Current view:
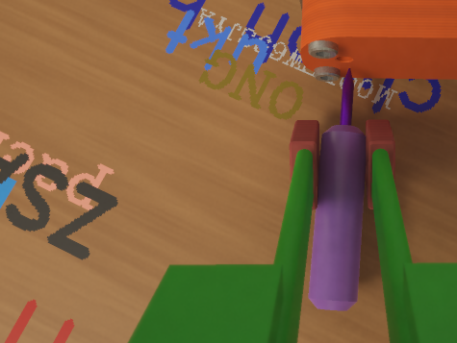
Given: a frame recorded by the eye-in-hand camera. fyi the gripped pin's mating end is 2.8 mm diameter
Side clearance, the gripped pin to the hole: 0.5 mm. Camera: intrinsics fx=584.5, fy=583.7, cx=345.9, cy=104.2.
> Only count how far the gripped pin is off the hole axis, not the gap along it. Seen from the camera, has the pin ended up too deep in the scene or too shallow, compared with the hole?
Too deep
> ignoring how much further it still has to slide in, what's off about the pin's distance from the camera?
it's too far
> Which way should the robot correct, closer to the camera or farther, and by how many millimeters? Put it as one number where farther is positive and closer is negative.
-5.7 mm
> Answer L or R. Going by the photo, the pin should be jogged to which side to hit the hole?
L
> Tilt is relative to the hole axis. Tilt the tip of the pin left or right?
Left
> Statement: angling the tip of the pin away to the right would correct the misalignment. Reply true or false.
false
